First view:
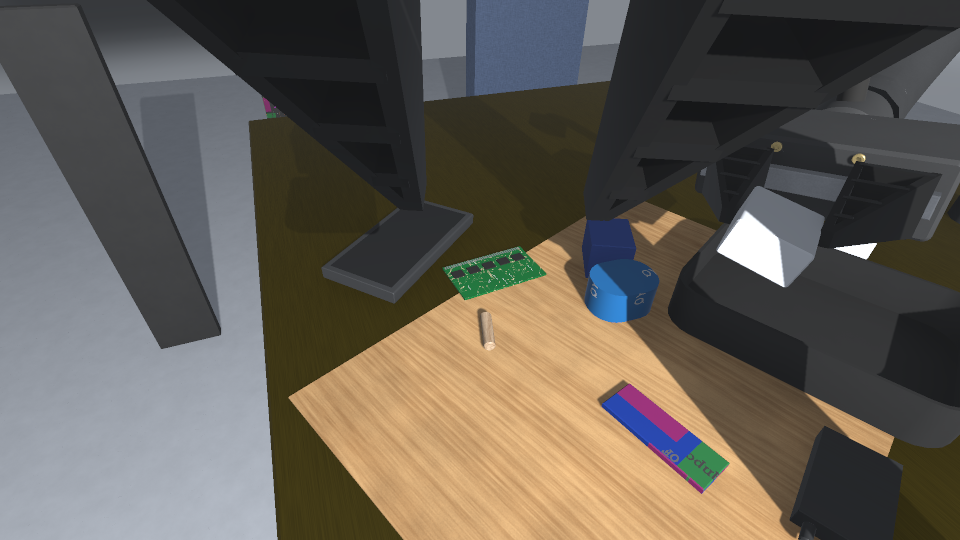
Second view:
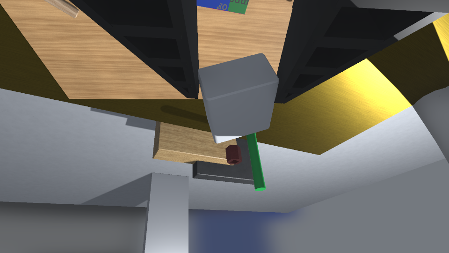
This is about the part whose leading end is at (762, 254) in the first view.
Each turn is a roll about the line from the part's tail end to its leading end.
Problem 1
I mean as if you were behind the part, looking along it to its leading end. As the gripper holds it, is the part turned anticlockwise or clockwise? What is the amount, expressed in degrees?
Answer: Anticlockwise, 19°
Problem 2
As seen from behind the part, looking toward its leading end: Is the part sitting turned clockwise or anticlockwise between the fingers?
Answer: Anticlockwise
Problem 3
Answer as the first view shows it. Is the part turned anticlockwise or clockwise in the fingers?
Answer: Clockwise
